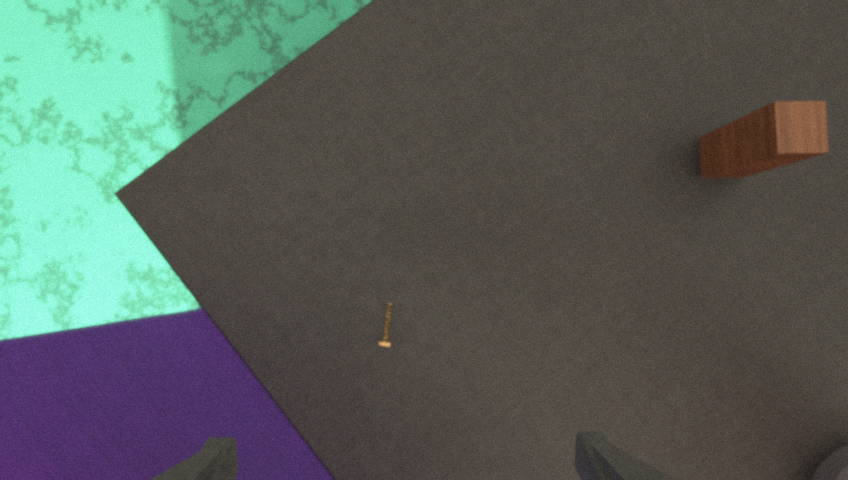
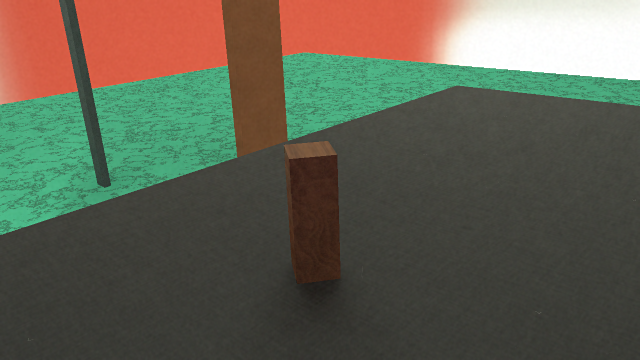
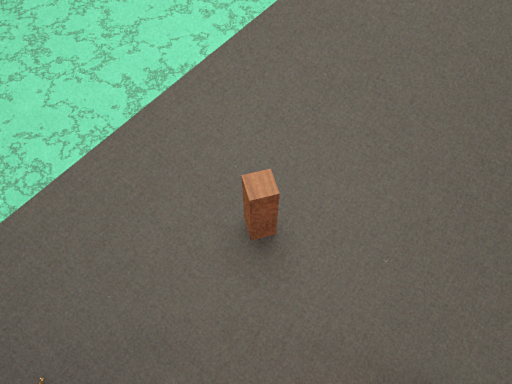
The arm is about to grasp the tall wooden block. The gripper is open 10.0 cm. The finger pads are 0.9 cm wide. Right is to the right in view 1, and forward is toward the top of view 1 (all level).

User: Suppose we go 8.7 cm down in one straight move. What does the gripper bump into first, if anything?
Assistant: Nothing
